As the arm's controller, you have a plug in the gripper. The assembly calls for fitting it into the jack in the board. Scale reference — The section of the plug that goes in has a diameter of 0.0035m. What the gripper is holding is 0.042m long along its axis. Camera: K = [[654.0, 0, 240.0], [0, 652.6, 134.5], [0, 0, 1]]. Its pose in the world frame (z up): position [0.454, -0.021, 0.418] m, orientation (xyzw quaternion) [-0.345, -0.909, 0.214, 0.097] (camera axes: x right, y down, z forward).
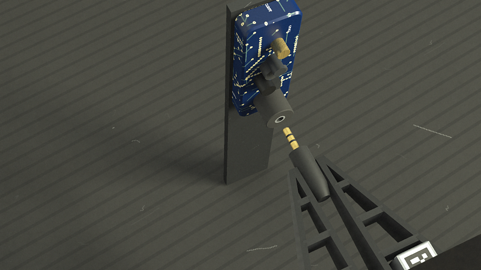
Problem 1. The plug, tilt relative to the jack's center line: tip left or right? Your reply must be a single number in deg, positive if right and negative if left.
0
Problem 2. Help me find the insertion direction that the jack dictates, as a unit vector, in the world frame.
[-0.29, -0.96, 0.00]
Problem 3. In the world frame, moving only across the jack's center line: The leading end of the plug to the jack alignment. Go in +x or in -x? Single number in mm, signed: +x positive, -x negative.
0.0
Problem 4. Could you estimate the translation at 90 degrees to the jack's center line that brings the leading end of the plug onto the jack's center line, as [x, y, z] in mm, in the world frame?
[0.0, 0.0, 0.0]
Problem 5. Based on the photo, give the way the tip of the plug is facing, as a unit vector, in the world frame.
[-0.29, -0.96, 0.00]
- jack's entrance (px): (280, 119)
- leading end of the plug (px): (285, 128)
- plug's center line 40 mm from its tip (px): (322, 196)
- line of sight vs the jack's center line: 67°
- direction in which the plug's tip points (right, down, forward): [-0.42, -0.81, 0.40]
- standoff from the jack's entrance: 5.9 mm
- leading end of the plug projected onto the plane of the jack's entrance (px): (280, 119)
